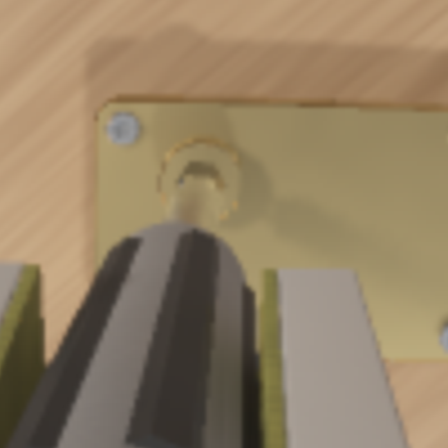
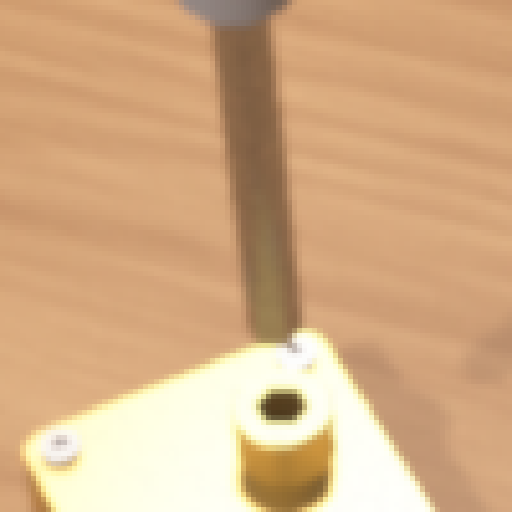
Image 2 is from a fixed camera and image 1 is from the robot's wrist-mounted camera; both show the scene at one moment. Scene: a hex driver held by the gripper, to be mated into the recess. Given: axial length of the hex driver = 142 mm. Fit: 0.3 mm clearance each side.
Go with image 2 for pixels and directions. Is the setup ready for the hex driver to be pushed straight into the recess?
Yes. It's lined up and straight, so guide it straight in.
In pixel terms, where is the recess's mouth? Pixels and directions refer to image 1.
(200, 183)
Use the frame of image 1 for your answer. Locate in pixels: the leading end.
(197, 196)
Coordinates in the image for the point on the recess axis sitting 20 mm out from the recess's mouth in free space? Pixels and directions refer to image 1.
(196, 201)
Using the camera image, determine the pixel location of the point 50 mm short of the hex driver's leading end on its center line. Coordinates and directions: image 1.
(182, 259)
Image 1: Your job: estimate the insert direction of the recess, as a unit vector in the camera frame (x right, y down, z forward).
[-0.06, -0.25, 0.97]
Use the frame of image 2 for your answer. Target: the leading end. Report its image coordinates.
(275, 331)
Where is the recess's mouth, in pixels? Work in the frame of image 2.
(282, 405)
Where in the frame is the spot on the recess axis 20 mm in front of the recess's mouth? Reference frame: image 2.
(272, 314)
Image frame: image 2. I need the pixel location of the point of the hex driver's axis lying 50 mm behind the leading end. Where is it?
(248, 84)
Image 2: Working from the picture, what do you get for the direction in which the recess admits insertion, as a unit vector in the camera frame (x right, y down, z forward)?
[0.03, 0.64, 0.76]
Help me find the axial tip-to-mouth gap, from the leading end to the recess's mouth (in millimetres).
16.3 mm
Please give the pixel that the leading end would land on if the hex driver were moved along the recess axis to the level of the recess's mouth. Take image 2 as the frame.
(283, 405)
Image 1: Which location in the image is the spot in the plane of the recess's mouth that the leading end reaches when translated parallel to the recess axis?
(200, 182)
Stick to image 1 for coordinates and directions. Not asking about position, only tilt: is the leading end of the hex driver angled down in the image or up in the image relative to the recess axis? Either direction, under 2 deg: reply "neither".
neither
